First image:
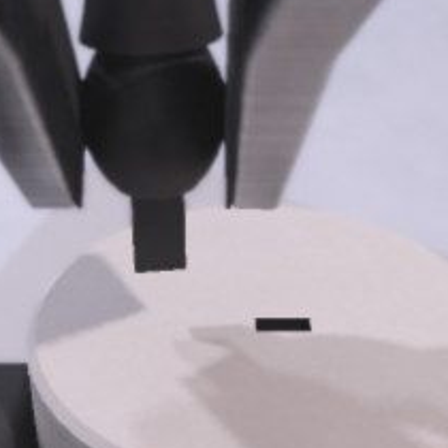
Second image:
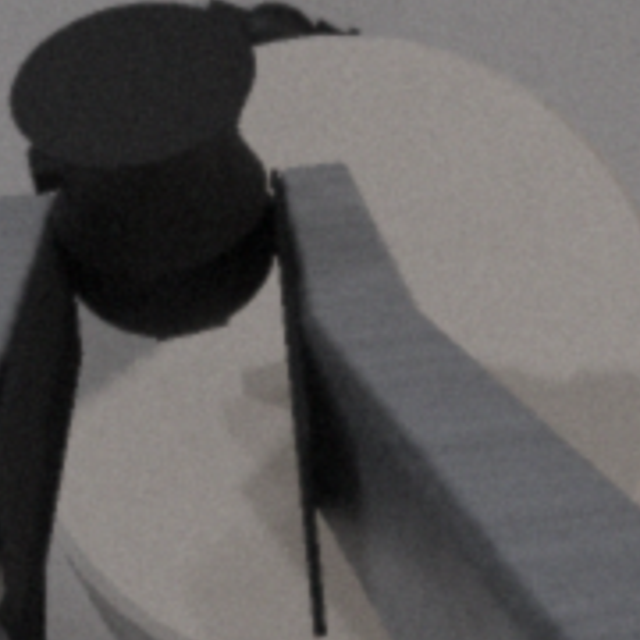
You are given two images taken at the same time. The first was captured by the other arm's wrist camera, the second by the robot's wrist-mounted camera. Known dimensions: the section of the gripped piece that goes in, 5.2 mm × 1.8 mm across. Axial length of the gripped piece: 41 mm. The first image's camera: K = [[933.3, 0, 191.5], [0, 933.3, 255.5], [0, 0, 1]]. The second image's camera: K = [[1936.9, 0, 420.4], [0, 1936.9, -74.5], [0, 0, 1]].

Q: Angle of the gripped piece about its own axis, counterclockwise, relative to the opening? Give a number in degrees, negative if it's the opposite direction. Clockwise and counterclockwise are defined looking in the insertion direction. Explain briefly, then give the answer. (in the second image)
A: Across its tip, its midline runs from [154, 331] to [227, 313]
Matched to the opening, that would run from [154, 326] to [228, 318]
So it's rolled about 8° counterclockwise
Final answer: 8
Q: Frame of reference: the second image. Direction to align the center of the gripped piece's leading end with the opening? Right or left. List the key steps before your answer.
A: Tip at [191, 322], opening at [371, 349]
Gap along the axis ≈ 6.2 mm
Pushed straight in, it lands at [196, 349]
Its miss has a component of 173.5 px left
Scale that way ≈ 13.75 px/mm
Offset = 173.5 / 13.75 = 12.6 mm
Final answer: Right
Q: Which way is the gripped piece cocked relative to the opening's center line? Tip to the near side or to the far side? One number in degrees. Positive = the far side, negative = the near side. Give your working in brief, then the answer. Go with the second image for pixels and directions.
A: Tip at [191, 322]
30 mm back along its center line: [153, 163]
If it were straight, that would be at [155, 154]
The difference has a component of 8.7 px to the near side
At about 16.33 px/mm, that's 8.7 / 16.33 = 0.5 mm
Its back end leans asin(0.5 / 30) = 1° that way, so its tip points to the far side
Final answer: 1
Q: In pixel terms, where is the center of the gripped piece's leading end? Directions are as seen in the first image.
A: [159, 266]
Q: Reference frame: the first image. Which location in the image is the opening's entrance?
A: [283, 324]
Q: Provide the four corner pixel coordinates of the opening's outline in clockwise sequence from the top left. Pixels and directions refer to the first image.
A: [255, 318], [309, 318], [311, 331], [256, 331]
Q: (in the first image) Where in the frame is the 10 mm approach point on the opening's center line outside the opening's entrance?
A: [287, 242]
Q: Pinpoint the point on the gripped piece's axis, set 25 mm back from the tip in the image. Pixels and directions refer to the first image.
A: [150, 26]
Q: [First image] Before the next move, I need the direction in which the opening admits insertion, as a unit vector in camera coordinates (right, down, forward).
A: [0.01, 0.85, 0.53]
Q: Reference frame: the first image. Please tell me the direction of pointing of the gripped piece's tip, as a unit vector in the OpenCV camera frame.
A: [0.01, 0.84, 0.55]
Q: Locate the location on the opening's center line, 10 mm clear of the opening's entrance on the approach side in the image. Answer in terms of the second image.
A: [372, 304]
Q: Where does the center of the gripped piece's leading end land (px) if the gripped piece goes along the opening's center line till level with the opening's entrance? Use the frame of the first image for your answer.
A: [161, 316]
